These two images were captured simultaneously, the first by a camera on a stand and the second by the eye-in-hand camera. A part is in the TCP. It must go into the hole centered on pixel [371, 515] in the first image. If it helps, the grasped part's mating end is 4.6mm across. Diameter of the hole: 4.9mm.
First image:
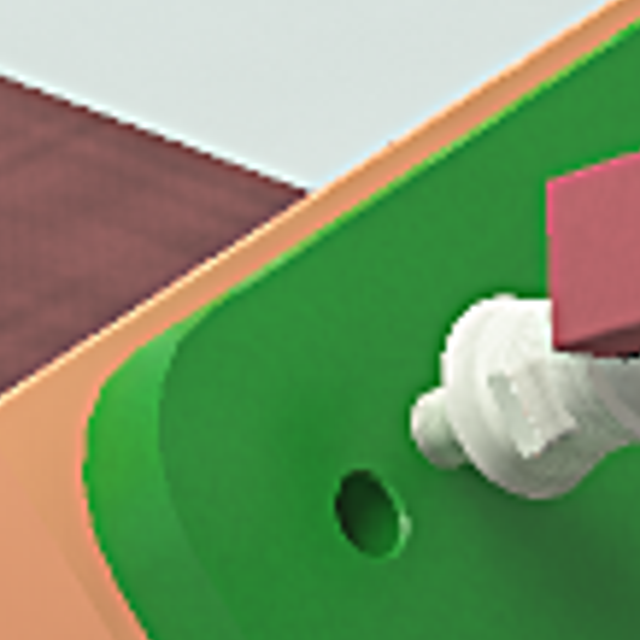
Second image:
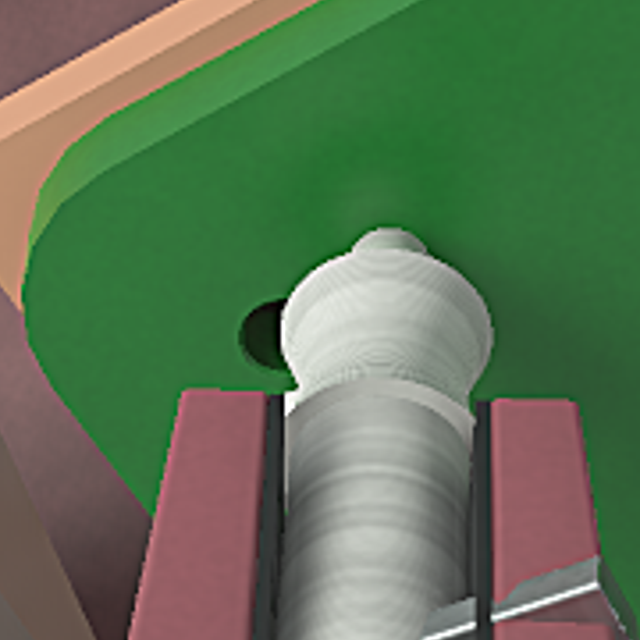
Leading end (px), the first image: [440, 430]
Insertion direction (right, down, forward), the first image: [-0.61, 0.32, 0.73]
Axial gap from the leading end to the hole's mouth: 0.5 mm
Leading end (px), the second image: [389, 259]

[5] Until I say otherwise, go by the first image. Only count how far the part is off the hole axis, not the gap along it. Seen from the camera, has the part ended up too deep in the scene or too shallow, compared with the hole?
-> Too deep

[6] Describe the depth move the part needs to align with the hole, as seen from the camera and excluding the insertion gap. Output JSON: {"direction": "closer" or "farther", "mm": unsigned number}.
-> {"direction": "closer", "mm": 7.8}
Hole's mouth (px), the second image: [284, 338]
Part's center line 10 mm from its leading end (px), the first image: [551, 386]
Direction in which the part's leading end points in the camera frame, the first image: [-0.56, 0.25, 0.79]
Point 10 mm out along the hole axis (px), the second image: [285, 431]

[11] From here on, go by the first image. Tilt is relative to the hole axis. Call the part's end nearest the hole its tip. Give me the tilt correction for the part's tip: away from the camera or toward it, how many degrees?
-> Toward the camera, 5.1°

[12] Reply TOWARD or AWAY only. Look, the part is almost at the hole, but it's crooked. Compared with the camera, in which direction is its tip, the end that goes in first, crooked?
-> AWAY
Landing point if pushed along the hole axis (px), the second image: [389, 255]
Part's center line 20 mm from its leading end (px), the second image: [379, 476]
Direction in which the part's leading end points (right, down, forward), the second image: [0.04, -0.63, 0.77]
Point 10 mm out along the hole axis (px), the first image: [489, 459]

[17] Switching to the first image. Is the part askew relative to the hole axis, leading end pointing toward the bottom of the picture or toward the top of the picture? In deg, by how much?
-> 2.8° up
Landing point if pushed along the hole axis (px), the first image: [435, 432]
